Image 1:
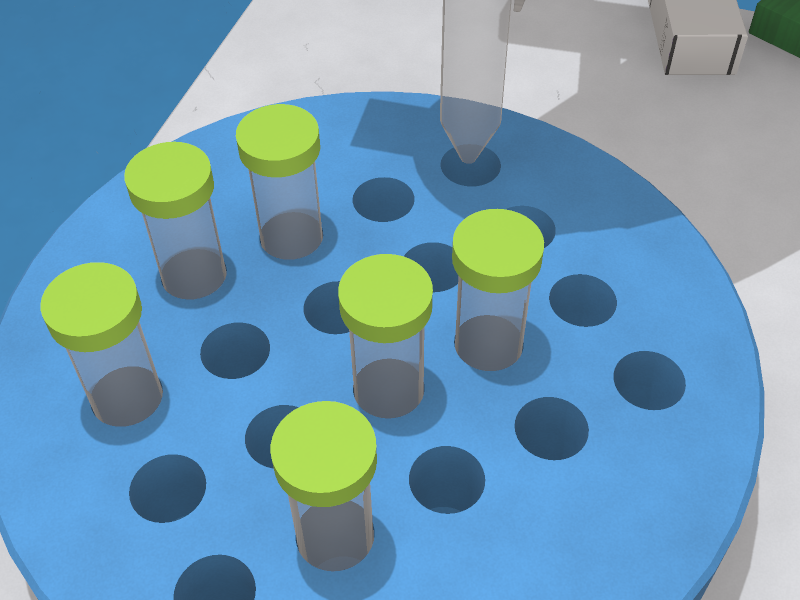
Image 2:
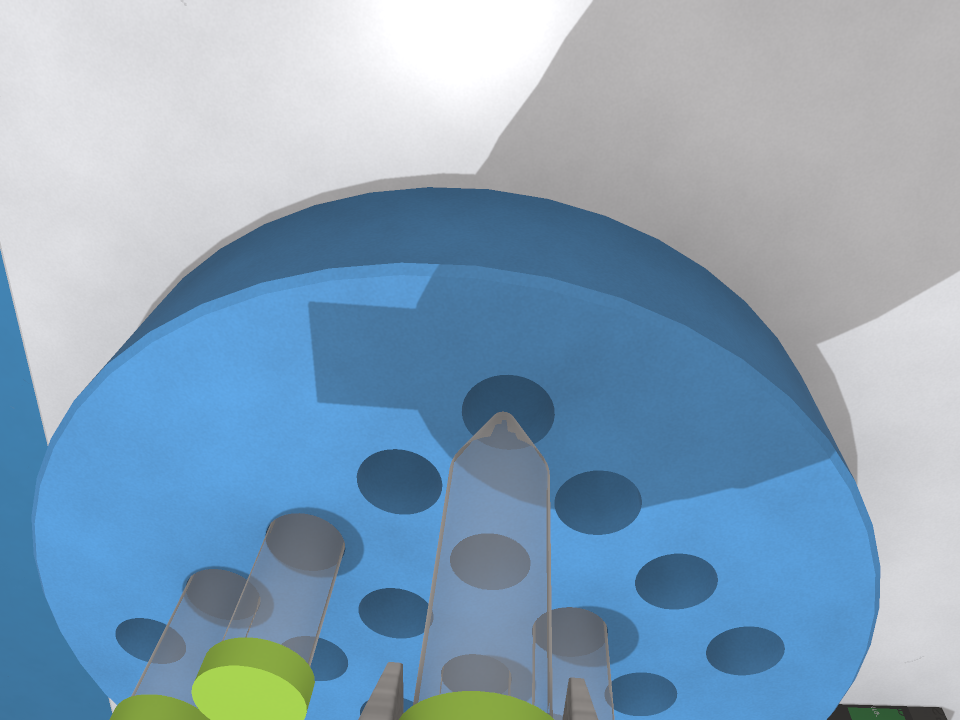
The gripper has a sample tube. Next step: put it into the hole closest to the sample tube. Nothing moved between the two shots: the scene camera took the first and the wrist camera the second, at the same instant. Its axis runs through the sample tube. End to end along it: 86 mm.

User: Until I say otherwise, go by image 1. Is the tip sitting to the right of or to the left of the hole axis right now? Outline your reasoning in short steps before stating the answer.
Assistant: Tip at (468, 158), hole at (470, 164)
Gap along the axis ≈ 3.0 mm
Pushed straight in, it lands at (468, 164)
Its miss has a component of 2.7 px to the left
Scale that way ≈ 2.75 px/mm
Offset = 2.7 / 2.75 = 1.0 mm
Answer: Left

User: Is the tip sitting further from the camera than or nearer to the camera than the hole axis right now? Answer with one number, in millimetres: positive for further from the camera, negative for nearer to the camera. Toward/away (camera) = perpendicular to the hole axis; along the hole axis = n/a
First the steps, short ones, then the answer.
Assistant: Image 1: tip at (468, 158), hole at (470, 164)
Image 2: tip at (503, 420), hole at (508, 413)
Let g be the gap along the axis, d the offset away from image 1's camera, and s the offset to the right in image 1
s ≈ -1.0 mm
In image 1 it looks 2.3 mm out along the axis: 0.72 g + 0.69 d = 2.3
In image 2 it looks 1.8 mm out along the axis: 0.6 g - 0.79 d - 0.13 s = 1.8
Solving: g = 3.0 mm, d = 0.2 mm
Answer: 0.2

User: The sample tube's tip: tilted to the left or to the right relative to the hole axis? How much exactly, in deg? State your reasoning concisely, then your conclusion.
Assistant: Tip at (468, 158)
50 mm back along its center line: (474, 46)
If it were straight, that would be at (474, 46)
The difference has a component of 0.0 px to the left
At about 3.08 px/mm, that's 0.0 / 3.08 = 0.0 mm
Its rear end leans asin(0.0 / 50) = 0° that way
Answer: 0 degrees
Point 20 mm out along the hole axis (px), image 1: (473, 123)
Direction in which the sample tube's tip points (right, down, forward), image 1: [0.01, 0.62, 0.78]
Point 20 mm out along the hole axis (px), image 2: (504, 468)
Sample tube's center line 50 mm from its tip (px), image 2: (491, 589)
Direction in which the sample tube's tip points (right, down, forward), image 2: [0.07, -0.54, 0.84]
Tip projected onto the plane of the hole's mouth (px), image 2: (503, 413)
